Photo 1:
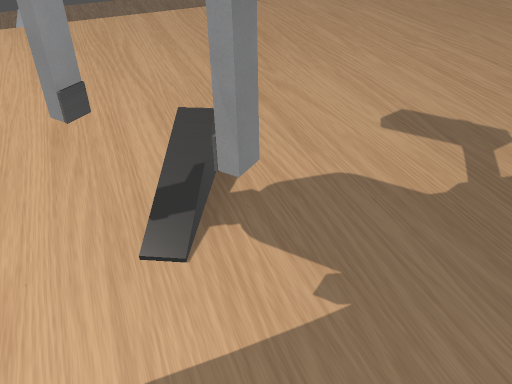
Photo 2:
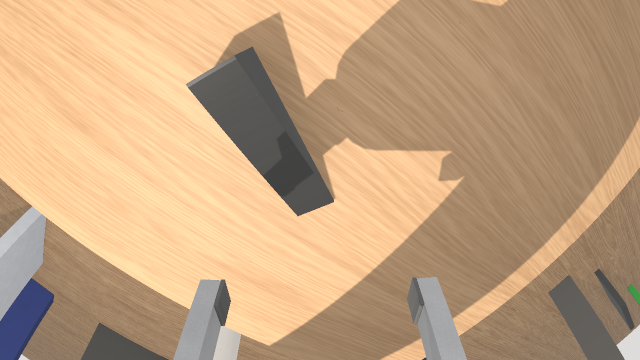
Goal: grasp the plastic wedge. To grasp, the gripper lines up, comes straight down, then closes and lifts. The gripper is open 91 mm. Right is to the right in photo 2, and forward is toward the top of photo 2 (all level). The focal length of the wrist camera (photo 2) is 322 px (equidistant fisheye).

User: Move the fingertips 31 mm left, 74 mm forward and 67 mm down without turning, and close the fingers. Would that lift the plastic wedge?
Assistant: Yes.

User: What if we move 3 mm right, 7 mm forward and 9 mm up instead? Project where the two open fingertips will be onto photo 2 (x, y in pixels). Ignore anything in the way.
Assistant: (227, 294) and (421, 291)

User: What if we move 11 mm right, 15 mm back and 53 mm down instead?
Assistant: (264, 246) and (403, 244)

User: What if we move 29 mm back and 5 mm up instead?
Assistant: (237, 330) and (401, 328)
